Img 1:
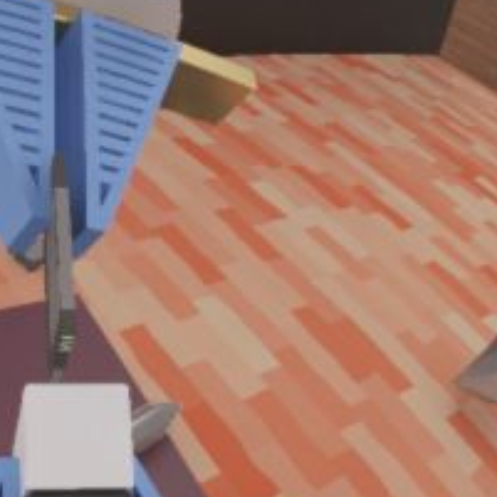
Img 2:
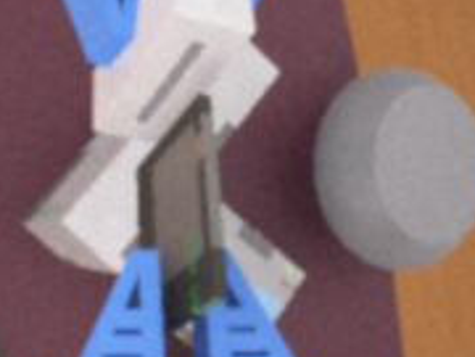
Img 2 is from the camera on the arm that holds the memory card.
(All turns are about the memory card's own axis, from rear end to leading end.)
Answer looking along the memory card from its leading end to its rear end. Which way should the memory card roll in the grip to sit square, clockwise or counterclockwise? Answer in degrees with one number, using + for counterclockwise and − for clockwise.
-20
